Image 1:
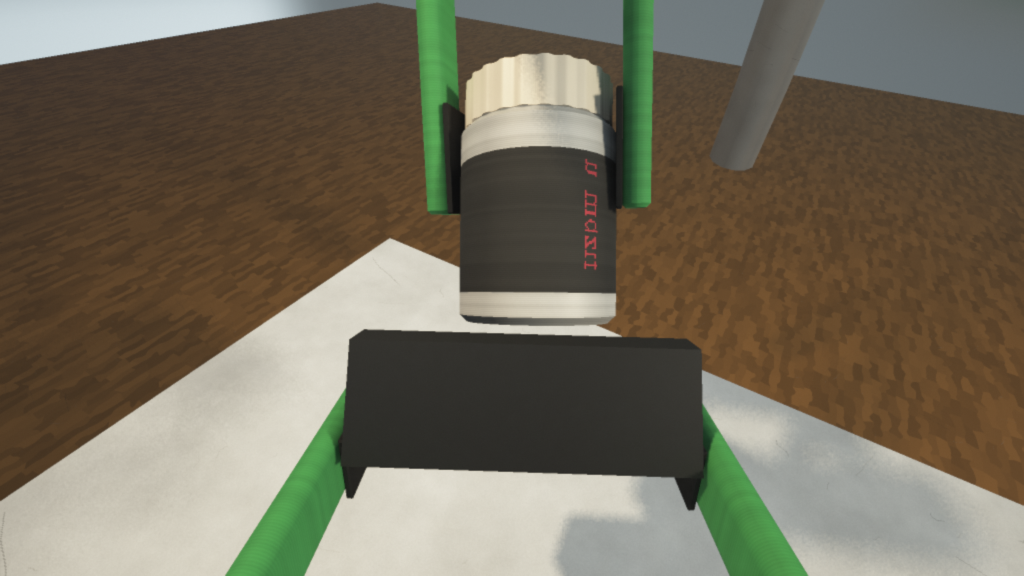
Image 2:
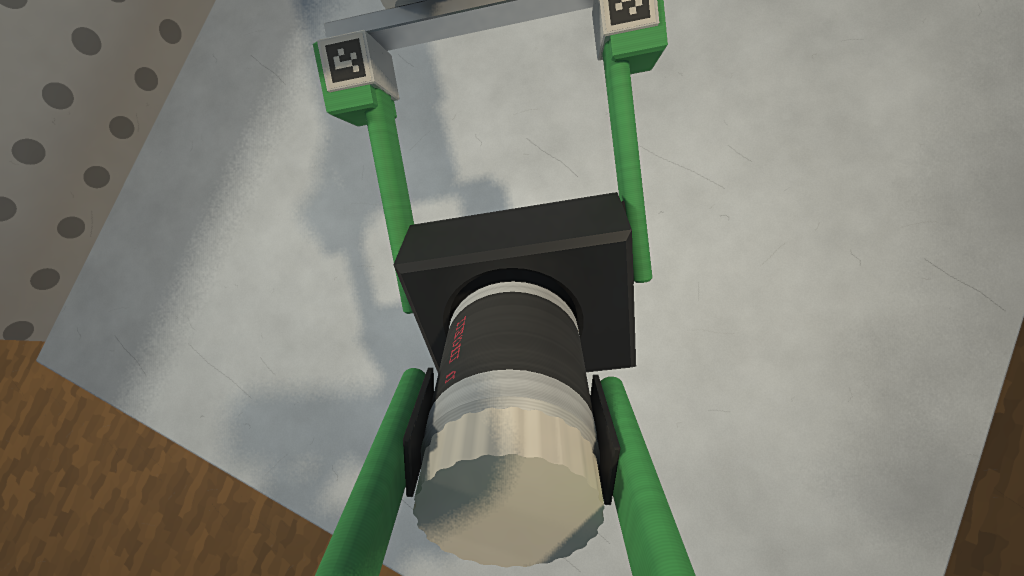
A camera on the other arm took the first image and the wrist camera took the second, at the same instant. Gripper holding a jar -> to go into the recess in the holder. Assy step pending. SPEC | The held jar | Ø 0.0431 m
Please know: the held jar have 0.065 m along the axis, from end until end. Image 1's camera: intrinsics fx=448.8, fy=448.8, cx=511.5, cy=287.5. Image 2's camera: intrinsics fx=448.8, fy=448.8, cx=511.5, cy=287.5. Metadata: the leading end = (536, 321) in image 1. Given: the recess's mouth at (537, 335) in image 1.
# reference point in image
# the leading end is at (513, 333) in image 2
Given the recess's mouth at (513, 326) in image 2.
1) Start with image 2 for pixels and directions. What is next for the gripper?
Swing the jar's back end 5.3 degrees to the far side, pivoting on its leading end. Then guide it straight in.
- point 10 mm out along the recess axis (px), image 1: (538, 299)
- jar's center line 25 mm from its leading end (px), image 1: (537, 232)
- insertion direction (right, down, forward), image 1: [-0.03, 0.99, -0.11]
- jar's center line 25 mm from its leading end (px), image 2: (512, 386)
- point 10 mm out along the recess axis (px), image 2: (512, 346)
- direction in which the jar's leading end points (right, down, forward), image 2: [0.02, -0.52, 0.85]
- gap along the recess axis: 3.8 mm
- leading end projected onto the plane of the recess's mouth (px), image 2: (513, 326)
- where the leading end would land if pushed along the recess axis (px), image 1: (536, 334)
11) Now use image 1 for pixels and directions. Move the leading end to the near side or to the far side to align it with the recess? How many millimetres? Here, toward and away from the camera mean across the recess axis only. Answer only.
0.0 mm
